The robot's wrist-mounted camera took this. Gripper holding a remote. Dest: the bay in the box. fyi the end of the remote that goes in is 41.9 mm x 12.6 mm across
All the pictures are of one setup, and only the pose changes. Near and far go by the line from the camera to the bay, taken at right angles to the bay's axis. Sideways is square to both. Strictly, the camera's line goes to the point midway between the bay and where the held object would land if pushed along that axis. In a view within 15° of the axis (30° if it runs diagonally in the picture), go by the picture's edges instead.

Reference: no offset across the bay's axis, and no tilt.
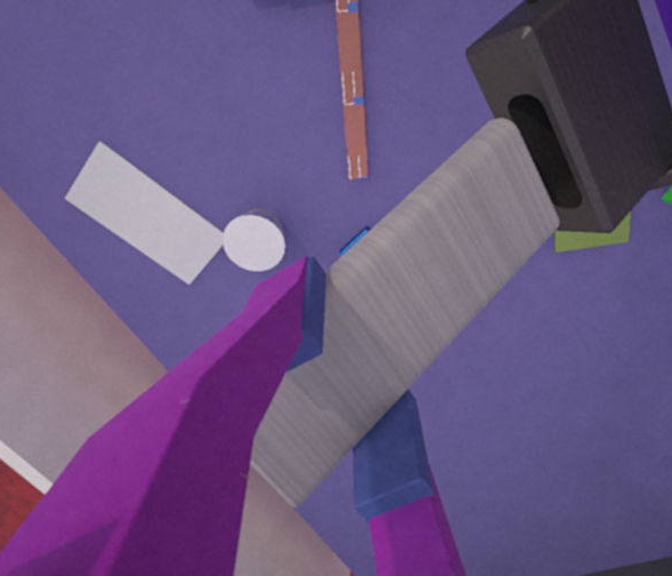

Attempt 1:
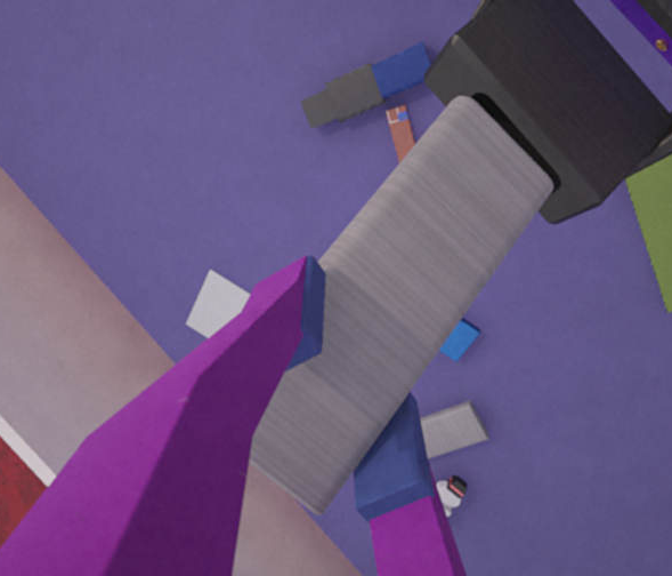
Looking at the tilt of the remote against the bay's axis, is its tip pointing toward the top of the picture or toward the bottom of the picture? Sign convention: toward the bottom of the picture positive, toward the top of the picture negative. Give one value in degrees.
-7.7
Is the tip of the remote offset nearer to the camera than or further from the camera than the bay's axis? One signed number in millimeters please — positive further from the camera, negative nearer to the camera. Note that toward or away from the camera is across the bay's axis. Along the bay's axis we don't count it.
-12.1
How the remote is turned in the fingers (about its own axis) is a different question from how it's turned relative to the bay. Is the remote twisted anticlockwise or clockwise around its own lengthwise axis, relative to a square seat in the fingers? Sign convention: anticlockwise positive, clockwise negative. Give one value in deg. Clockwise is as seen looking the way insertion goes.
17.4
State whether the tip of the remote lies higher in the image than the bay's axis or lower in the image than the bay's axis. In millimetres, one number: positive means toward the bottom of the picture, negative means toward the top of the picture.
-2.1
